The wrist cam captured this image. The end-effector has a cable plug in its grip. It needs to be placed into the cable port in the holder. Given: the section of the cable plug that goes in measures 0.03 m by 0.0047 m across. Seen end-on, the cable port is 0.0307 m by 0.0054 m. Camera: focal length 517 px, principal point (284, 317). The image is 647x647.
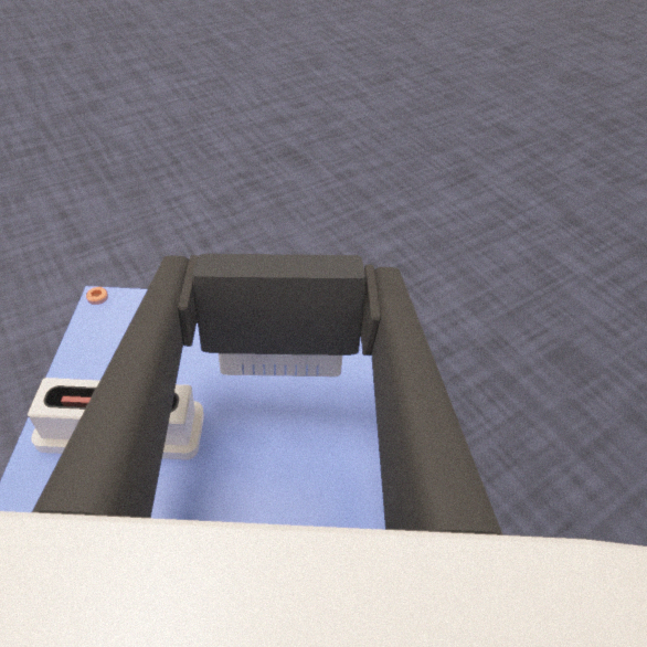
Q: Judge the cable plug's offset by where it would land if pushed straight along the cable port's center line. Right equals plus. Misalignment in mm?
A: 41 mm
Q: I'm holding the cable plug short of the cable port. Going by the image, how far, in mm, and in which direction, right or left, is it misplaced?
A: 41 mm, right
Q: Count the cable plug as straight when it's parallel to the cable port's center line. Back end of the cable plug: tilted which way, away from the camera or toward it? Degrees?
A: Away from the camera, 10°
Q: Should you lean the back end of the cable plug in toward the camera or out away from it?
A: toward
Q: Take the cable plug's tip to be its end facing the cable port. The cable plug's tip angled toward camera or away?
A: toward
